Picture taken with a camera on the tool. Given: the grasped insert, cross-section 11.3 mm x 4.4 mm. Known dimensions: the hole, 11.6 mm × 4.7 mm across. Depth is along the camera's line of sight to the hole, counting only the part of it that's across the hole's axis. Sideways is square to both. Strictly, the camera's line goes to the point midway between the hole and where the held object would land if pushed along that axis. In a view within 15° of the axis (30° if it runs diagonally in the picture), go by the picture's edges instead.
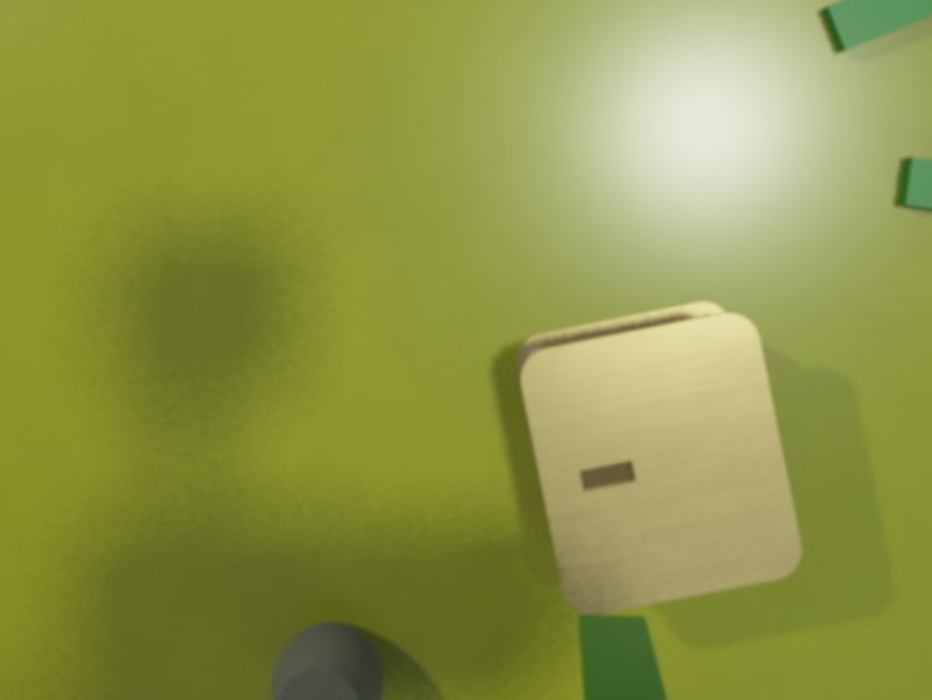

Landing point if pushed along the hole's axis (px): [587, 546]
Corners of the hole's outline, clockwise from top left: [579, 470], [632, 460], [636, 481], [583, 491]
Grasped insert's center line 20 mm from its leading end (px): [620, 679]
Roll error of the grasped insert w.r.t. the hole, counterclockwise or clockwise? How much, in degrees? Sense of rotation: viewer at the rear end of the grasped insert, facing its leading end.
Clockwise, 11°
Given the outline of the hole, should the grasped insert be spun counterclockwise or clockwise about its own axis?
Counterclockwise
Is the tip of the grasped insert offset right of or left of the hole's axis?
Left
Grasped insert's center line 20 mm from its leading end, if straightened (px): [630, 689]
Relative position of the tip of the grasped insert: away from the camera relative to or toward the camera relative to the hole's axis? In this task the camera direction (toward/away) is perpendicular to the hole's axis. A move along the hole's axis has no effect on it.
Away
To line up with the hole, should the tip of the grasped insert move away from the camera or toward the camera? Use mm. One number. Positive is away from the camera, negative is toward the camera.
-12.8
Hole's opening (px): [607, 476]
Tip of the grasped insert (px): [612, 628]
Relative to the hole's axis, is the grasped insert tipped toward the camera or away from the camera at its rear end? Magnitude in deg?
Toward, 5°
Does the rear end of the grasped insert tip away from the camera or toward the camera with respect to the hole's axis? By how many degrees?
Toward, 5°
